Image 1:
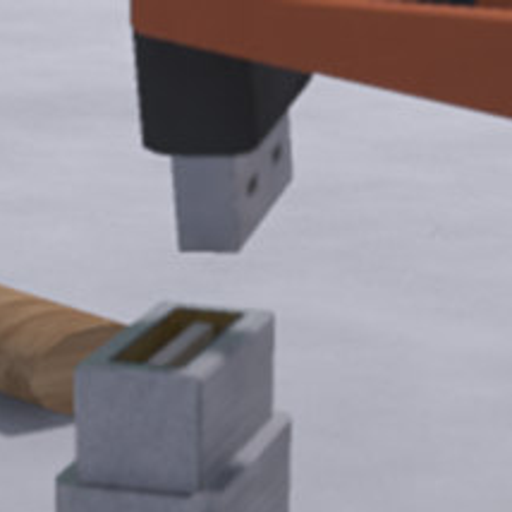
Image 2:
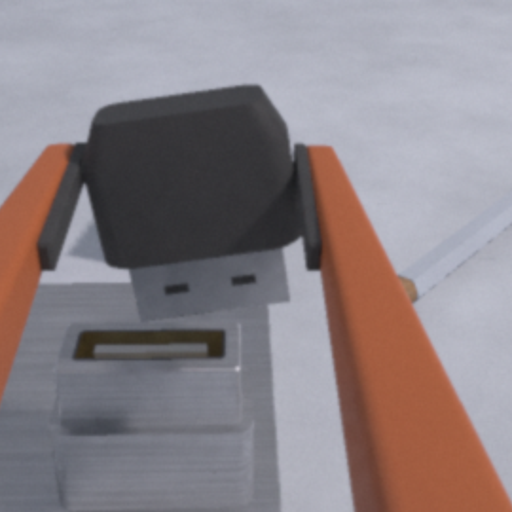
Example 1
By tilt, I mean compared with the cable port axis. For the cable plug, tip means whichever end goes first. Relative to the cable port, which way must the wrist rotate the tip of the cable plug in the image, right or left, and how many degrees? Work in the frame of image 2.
Left, 8 degrees

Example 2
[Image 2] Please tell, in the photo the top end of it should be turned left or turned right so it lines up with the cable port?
right

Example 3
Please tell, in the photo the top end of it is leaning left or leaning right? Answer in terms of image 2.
left

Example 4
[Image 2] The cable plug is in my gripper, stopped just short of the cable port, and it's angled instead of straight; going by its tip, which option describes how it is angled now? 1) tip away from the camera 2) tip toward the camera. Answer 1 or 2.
2

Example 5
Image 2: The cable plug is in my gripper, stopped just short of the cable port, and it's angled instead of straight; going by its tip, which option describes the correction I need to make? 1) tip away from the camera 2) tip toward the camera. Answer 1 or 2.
1

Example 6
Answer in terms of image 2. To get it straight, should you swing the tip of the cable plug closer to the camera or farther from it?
farther

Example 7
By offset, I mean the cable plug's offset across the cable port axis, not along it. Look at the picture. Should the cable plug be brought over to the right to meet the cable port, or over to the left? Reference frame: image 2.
left

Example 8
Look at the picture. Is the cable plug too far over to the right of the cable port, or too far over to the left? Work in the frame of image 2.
right

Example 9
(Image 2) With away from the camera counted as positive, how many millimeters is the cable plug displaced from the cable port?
-4.0 mm

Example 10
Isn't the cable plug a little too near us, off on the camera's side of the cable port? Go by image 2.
Yes
